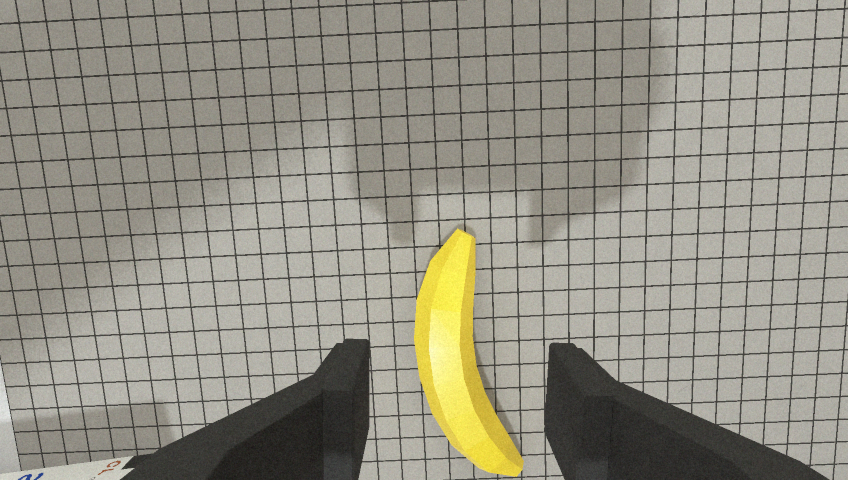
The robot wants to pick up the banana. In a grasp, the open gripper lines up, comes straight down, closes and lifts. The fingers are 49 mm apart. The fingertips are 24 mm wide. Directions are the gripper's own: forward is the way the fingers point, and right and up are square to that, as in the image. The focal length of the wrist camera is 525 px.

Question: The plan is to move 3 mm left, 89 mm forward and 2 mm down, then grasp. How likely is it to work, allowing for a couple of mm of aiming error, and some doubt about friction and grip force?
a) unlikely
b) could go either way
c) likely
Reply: b
